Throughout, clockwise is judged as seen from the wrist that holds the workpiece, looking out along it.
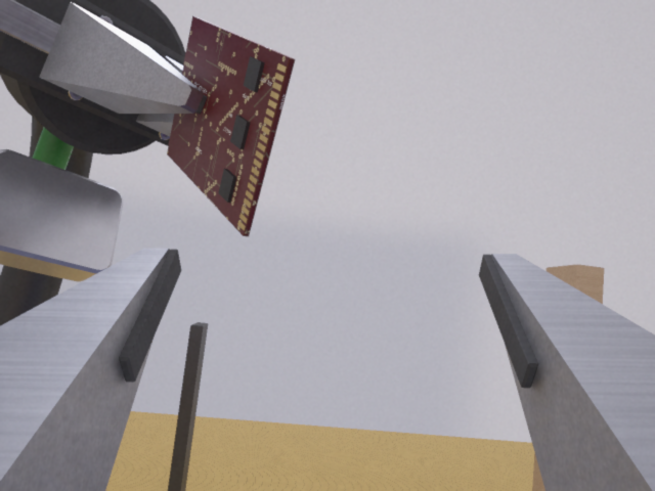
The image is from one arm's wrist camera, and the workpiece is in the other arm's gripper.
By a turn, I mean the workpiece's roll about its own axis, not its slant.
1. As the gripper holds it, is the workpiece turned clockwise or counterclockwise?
clockwise

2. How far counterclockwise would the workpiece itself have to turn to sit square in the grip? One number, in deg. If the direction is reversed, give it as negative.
16.3
